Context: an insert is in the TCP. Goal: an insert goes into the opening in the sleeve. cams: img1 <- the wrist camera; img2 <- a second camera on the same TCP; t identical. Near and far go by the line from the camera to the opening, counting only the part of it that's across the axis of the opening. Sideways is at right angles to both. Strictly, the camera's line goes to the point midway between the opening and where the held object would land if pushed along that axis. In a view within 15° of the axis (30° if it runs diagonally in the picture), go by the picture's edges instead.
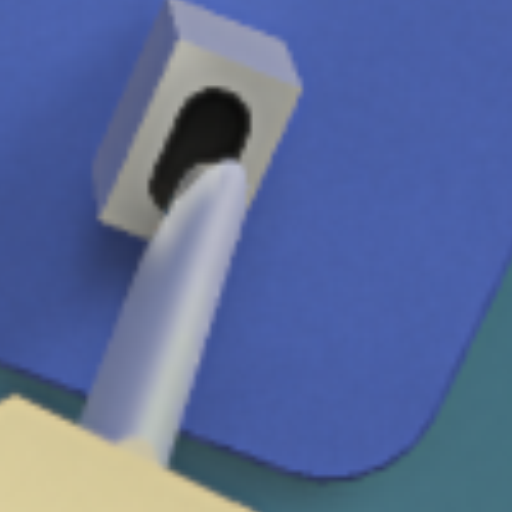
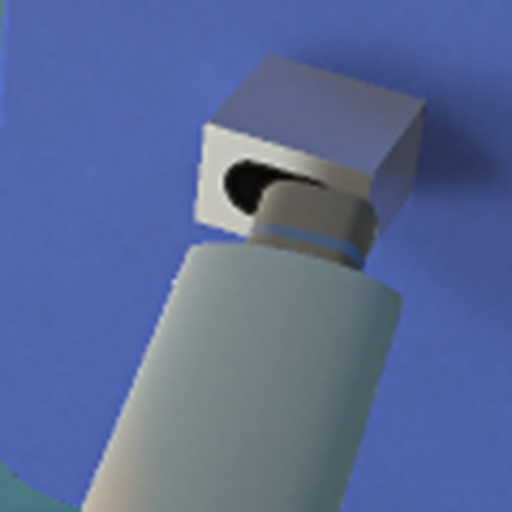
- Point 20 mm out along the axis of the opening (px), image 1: [225, 248]
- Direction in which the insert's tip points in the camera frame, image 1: [0.13, -0.37, 0.92]
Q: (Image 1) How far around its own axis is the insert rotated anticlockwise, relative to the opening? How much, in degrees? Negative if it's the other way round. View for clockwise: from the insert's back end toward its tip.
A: -2
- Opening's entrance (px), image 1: [200, 154]
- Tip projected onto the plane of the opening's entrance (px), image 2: [330, 197]
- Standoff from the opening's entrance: 1.7 mm
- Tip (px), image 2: [321, 208]
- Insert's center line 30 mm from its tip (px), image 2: [219, 492]
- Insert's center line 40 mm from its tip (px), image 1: [103, 495]
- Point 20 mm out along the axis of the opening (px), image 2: [175, 331]
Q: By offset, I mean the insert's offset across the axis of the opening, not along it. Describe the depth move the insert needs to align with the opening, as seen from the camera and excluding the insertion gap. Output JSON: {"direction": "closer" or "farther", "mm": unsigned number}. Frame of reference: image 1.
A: {"direction": "closer", "mm": 3.8}
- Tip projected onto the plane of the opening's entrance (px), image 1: [196, 211]
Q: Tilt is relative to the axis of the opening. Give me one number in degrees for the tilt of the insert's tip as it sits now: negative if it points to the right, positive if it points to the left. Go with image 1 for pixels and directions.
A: -12°
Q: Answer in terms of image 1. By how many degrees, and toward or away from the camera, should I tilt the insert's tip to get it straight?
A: 2 degrees, away from the camera.
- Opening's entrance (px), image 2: [282, 197]
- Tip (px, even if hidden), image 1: [198, 219]
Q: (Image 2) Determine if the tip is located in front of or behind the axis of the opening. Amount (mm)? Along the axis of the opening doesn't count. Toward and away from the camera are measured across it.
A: In front, 2.8 mm
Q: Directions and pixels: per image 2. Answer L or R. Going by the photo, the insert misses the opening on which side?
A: R
